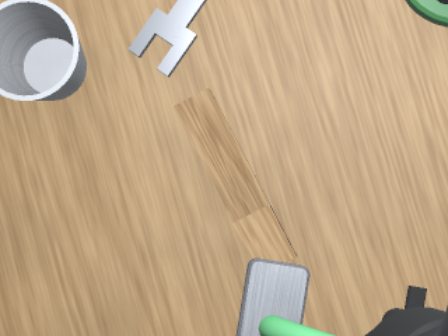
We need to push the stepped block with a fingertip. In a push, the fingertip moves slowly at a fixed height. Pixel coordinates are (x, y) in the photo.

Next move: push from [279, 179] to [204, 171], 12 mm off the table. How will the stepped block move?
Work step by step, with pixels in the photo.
In the photo, it goes mostly left.
The center of mass is at [246, 203].
The push's line passes above the center of mass.
Pushing left, above the center of mass, turns it counterclockwise.
Answer: It slides, and turns counterclockwise by about 30° (seen from above).
